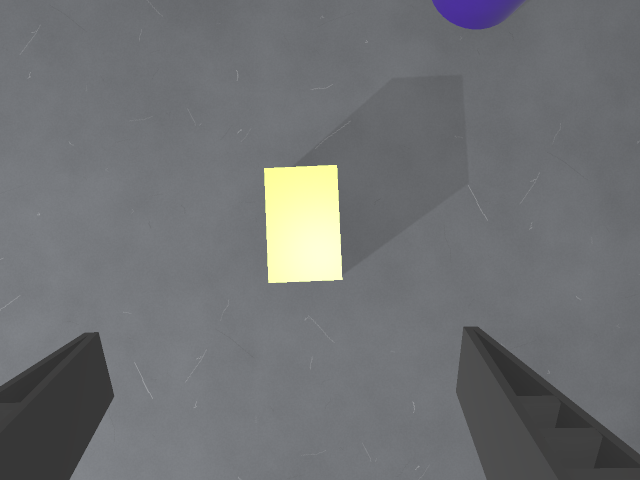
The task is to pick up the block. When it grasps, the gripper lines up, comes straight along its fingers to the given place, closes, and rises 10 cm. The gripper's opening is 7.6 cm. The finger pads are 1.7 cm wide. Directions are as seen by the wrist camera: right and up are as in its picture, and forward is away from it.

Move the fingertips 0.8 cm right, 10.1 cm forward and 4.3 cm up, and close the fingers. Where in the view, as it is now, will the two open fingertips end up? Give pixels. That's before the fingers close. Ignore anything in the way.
(234, 203) and (405, 200)

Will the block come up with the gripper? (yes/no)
yes

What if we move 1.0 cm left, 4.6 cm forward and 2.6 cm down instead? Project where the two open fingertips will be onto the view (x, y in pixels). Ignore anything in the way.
(144, 406) and (381, 403)
